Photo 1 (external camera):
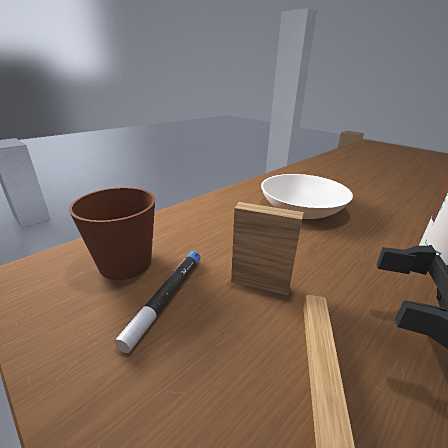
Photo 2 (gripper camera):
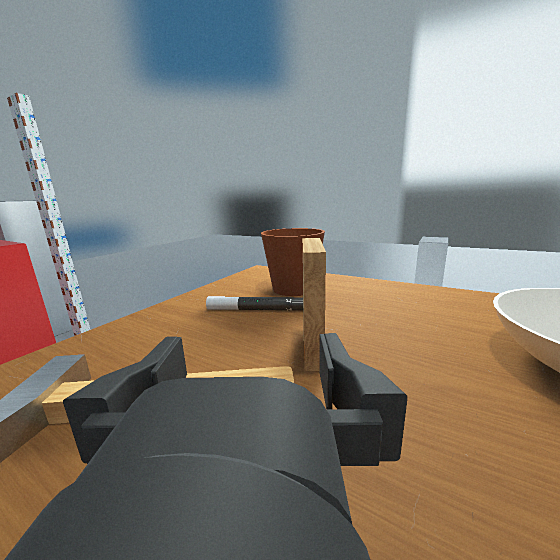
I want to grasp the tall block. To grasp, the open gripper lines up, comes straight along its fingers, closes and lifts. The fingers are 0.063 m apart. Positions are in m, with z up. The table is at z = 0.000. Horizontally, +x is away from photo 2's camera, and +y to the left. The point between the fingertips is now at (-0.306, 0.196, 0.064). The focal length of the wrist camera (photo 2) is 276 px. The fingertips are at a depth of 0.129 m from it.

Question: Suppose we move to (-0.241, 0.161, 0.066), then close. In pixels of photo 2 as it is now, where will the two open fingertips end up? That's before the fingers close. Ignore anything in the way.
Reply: (265, 299) and (357, 297)

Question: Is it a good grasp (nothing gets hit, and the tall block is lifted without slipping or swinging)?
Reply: No
